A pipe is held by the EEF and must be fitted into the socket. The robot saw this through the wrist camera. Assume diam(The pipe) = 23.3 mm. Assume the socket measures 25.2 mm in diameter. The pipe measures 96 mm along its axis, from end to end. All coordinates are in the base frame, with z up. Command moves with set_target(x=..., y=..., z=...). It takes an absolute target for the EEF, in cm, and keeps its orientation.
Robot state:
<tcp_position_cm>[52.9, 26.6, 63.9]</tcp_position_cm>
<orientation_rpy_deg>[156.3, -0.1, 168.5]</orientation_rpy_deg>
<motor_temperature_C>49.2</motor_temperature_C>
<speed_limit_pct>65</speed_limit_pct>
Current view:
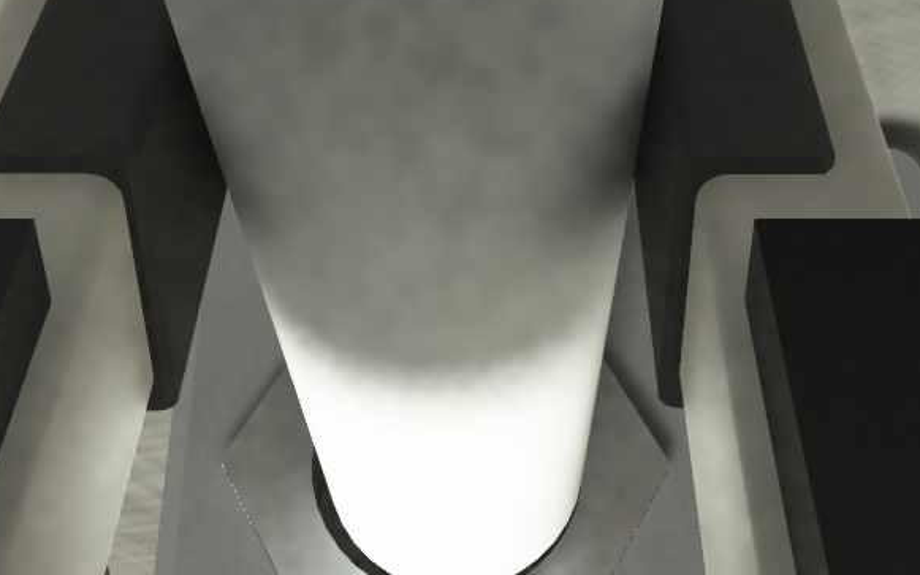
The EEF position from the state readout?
[52.9, 26.6, 63.9]
